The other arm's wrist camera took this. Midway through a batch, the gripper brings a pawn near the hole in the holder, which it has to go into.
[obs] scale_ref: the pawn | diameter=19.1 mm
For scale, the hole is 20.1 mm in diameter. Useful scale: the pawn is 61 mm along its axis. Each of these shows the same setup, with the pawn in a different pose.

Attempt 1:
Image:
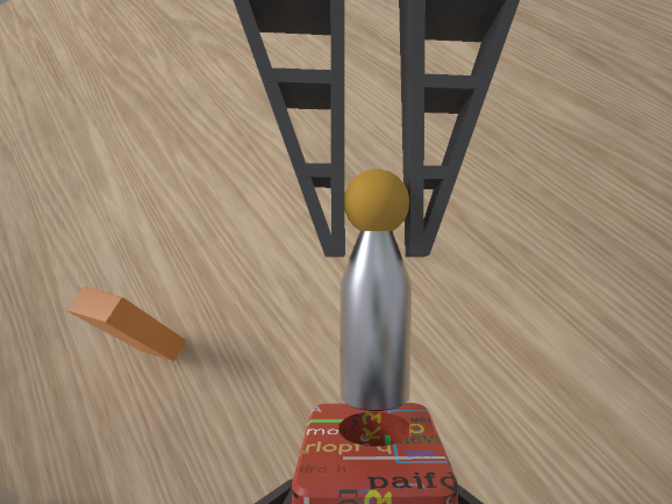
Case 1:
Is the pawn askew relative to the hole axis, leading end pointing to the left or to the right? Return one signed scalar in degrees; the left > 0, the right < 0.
0
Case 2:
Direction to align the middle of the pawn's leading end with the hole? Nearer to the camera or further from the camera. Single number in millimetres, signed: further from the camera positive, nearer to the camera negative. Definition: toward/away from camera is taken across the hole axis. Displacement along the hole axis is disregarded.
-0.4
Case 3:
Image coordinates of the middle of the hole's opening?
[374, 427]
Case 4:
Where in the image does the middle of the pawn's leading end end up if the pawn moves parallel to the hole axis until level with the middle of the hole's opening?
[374, 426]

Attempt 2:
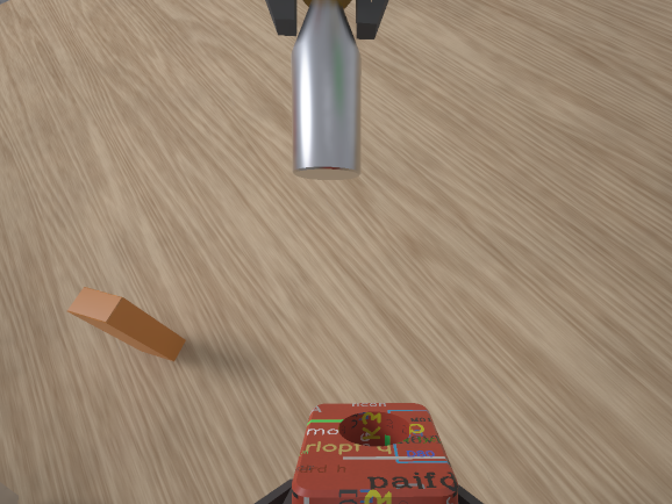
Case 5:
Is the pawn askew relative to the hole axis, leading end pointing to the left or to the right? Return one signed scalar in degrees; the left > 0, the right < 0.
0
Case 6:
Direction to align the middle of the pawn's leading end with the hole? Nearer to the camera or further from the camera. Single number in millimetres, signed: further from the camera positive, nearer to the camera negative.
-10.3
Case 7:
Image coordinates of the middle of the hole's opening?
[374, 427]
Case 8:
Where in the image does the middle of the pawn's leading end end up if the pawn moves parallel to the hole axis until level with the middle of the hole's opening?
[328, 411]

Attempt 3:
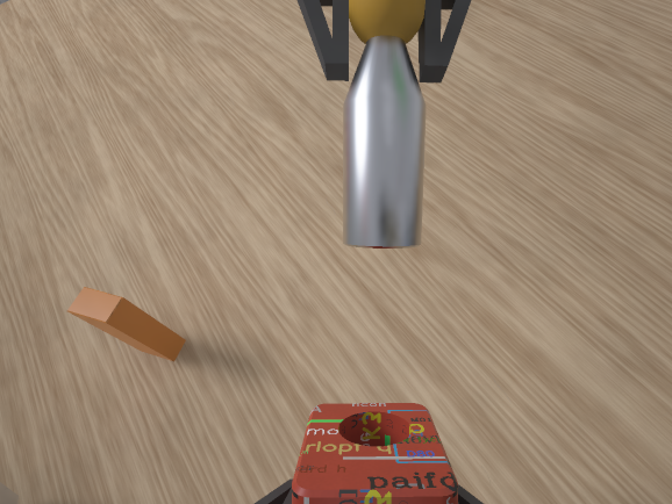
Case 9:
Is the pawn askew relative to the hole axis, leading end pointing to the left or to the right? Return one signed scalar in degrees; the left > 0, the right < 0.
0
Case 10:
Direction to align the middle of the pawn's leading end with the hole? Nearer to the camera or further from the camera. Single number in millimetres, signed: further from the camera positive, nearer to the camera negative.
7.5
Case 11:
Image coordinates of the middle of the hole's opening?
[374, 427]
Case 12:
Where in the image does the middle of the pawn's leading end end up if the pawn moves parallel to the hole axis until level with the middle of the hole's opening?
[379, 441]

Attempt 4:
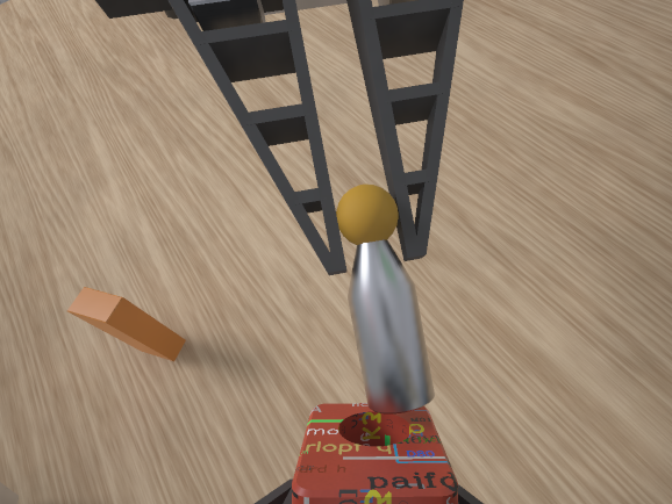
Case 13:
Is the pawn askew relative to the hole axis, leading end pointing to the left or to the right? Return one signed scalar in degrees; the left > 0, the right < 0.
-11
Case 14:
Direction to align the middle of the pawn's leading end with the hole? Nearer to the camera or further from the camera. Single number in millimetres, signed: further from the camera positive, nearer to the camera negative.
-3.6
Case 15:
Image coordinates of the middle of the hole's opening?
[374, 427]
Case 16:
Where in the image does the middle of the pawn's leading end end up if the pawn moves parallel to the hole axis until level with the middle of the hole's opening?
[401, 422]

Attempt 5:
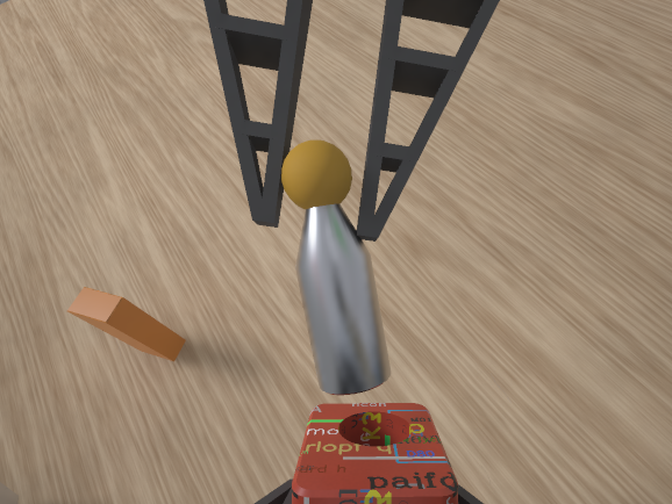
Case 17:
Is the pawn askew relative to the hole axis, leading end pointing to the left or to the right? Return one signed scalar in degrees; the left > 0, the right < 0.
-10
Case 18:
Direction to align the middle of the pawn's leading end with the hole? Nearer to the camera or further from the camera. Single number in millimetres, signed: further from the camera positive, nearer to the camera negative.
4.3
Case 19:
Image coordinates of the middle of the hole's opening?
[374, 427]
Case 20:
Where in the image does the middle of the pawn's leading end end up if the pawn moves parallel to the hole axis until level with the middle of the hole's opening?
[355, 435]

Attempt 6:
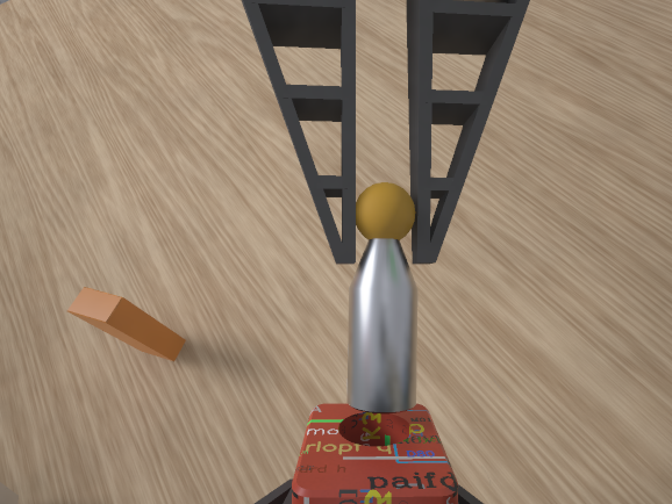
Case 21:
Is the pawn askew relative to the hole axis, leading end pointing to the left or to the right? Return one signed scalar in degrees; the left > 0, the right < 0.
0
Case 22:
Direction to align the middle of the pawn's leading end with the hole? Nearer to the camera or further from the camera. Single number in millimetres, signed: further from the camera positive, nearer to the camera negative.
-1.0
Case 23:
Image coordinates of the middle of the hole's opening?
[374, 427]
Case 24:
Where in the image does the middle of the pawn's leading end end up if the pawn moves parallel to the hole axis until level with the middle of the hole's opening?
[381, 426]

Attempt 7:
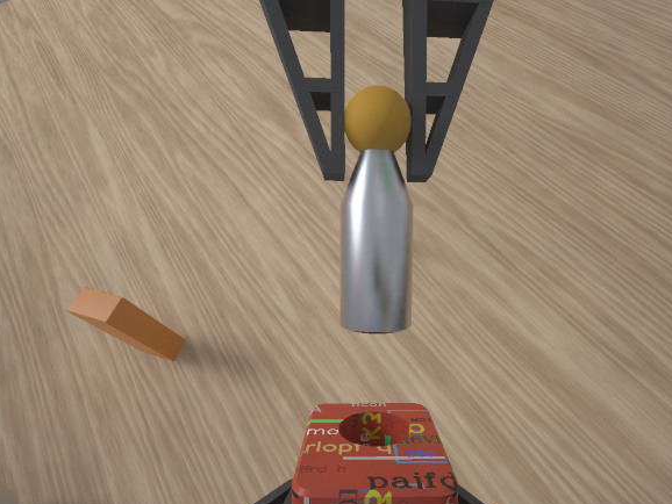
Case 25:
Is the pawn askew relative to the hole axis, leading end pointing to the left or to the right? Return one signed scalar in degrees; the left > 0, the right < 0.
0
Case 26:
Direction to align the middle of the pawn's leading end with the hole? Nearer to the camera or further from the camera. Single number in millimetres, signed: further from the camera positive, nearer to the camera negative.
0.0
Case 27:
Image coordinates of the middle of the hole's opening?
[374, 427]
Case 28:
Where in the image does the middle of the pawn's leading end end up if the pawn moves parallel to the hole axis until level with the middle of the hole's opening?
[374, 427]

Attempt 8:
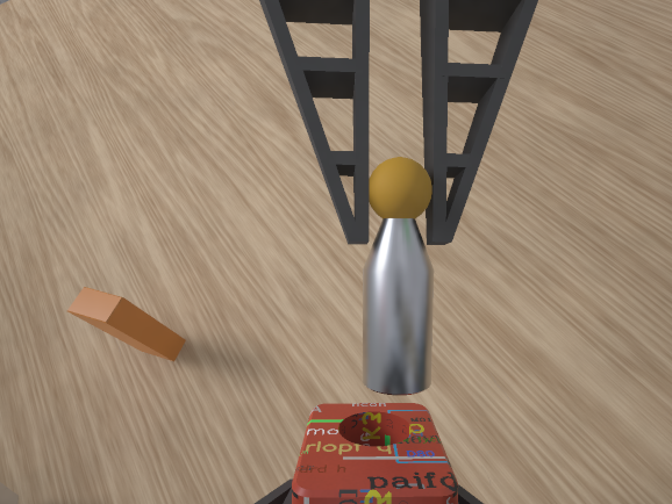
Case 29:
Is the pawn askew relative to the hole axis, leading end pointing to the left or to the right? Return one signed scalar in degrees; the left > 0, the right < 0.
0
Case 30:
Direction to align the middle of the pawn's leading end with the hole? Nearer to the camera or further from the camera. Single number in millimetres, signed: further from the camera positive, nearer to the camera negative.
-2.7
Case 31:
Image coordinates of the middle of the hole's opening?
[374, 427]
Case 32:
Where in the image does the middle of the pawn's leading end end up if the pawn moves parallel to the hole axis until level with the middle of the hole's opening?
[396, 423]
